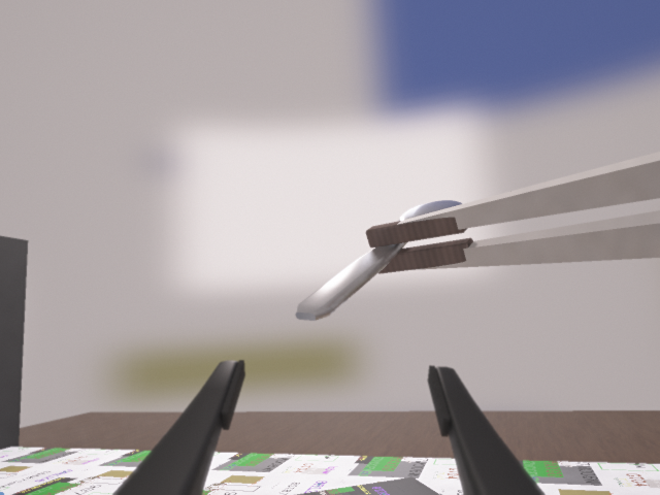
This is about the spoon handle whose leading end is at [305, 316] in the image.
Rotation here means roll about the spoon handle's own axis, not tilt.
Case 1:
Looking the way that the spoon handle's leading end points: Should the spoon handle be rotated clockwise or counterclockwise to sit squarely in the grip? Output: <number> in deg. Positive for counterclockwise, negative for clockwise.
-9
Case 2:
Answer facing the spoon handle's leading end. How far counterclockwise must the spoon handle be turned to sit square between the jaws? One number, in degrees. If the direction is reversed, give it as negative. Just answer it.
+9
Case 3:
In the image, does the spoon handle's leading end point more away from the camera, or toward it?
toward
